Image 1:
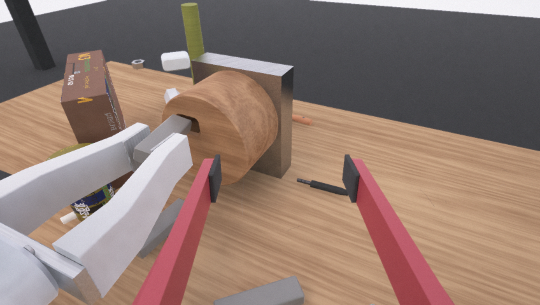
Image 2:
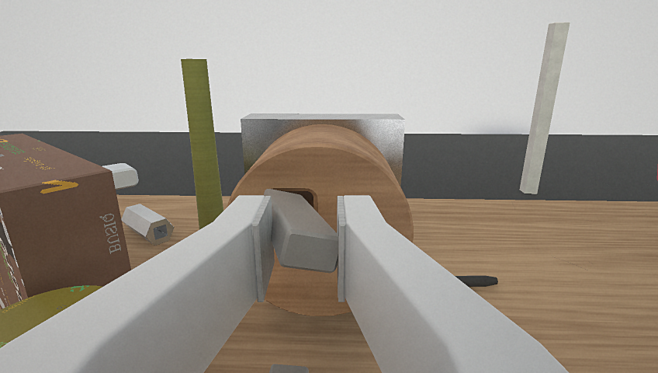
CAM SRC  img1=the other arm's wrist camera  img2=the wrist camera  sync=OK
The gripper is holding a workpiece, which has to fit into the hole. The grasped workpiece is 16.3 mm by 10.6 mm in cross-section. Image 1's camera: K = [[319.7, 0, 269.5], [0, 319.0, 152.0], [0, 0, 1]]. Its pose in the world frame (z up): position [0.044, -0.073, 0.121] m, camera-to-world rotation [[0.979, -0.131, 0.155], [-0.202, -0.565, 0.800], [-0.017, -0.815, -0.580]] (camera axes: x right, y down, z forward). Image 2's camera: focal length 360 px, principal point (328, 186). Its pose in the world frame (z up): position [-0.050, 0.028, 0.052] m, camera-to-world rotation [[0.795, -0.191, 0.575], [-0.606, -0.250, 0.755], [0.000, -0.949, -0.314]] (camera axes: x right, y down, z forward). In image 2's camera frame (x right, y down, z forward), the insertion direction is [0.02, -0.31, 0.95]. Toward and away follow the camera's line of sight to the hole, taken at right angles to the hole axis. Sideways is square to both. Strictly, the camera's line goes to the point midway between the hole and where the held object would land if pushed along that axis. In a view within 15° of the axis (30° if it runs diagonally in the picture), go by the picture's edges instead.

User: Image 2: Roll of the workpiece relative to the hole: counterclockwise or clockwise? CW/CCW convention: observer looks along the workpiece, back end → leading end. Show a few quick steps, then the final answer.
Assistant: Across its leading end, its midline runs from (264, 200) to (298, 206)
Matched to the hole, that would run from (263, 205) to (298, 202)
So it's rolled about 16° clockwise
Answer: clockwise
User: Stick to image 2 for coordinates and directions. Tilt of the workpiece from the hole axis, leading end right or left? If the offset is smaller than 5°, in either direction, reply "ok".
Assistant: left
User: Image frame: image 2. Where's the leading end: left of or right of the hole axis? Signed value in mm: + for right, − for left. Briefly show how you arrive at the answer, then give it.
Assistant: Leading end at (281, 203), hole at (291, 207)
Gap along the axis ≈ 2.7 mm
Pushed straight in, it lands at (282, 201)
Its miss has a component of 10.2 px left
Scale that way ≈ 2.39 px/mm
Offset = 10.2 / 2.39 = 4.3 mm
Answer: -4.3
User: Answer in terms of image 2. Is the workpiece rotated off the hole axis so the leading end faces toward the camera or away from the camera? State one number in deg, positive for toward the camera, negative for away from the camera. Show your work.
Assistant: Leading end at (281, 203)
50 mm back along its center line: (308, 245)
If it were straight, that would be at (255, 267)
The difference has a component of 33.4 px toward the camera
At about 3.16 px/mm, that's 33.4 / 3.16 = 10.6 mm
Its back end leans asin(10.6 / 50) = 12° that way, so its leading end points away from the camera
Answer: -12
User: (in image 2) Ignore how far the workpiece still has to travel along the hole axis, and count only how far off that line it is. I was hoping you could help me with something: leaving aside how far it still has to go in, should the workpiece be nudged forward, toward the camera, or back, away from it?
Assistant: back
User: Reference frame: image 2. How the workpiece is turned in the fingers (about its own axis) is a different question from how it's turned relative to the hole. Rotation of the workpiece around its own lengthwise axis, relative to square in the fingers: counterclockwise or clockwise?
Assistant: clockwise
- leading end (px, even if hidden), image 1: (181, 122)
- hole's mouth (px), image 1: (188, 125)
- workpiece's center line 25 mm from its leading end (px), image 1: (167, 136)
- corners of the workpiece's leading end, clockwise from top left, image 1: (173, 114), (191, 120), (189, 130), (171, 124)
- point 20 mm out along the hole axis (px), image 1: (170, 137)
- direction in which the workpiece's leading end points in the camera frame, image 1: [0.17, -0.48, 0.86]
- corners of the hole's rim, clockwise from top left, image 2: (268, 192), (313, 192), (313, 221), (269, 221)
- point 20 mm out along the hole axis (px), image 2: (284, 227)
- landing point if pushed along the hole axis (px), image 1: (183, 121)
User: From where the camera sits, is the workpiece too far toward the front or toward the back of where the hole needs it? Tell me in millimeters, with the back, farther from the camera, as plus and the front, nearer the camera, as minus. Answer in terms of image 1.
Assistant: +1.2 mm
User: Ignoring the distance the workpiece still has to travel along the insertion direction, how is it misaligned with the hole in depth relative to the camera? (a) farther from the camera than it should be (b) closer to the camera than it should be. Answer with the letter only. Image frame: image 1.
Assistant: a
